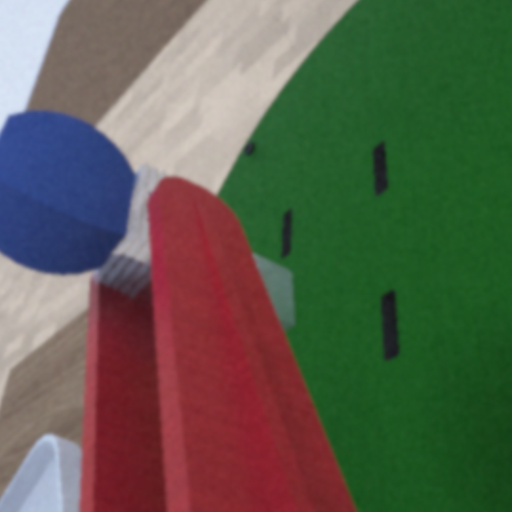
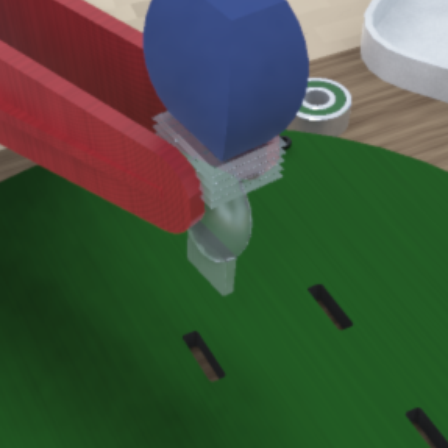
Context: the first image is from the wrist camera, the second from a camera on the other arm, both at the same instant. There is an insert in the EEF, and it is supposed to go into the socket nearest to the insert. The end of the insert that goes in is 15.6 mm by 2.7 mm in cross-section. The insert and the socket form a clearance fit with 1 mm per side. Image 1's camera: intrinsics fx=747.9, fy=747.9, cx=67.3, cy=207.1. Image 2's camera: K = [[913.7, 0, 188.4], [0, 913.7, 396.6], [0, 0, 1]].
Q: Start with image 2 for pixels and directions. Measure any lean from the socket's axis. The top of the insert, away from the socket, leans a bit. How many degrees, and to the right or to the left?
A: 3° to the right
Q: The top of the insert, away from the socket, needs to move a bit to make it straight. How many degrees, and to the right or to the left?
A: 3° to the left
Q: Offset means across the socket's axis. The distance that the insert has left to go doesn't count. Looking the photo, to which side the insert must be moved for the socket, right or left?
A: Left
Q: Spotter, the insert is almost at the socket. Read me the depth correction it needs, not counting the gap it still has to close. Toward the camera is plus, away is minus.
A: +4.3 mm
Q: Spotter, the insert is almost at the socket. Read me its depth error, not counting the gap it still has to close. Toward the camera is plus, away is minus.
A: -4.3 mm
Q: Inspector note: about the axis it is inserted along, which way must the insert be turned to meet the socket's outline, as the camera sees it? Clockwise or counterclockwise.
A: clockwise
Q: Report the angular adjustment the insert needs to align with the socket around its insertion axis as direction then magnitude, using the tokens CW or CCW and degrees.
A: CW 9
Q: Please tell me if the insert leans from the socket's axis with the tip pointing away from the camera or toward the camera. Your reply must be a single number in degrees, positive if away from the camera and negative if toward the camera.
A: +1
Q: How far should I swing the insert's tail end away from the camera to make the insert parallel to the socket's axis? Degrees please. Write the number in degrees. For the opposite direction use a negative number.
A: +1
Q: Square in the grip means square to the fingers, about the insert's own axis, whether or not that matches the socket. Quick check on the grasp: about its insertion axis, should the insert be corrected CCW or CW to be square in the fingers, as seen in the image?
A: CCW
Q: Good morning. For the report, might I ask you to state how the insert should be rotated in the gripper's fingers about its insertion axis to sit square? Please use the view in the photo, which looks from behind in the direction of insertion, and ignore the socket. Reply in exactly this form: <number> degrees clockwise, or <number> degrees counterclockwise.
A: 11 degrees counterclockwise
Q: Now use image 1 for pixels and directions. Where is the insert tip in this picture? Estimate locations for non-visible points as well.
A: (289, 300)
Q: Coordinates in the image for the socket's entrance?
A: (389, 324)
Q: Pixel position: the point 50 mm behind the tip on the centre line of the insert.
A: (88, 207)
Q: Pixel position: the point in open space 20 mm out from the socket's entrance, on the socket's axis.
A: (318, 291)
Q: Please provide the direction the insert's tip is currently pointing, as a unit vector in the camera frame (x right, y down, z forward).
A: [0.89, 0.41, 0.18]
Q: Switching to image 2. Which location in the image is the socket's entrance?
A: (203, 355)
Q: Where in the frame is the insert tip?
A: (209, 275)
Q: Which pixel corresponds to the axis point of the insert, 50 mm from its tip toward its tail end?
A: (221, 97)
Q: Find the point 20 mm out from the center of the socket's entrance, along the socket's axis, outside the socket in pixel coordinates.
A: (202, 303)
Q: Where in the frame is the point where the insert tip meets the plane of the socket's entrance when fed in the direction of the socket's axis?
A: (210, 342)
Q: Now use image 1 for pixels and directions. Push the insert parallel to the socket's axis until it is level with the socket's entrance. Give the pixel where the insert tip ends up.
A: (379, 341)
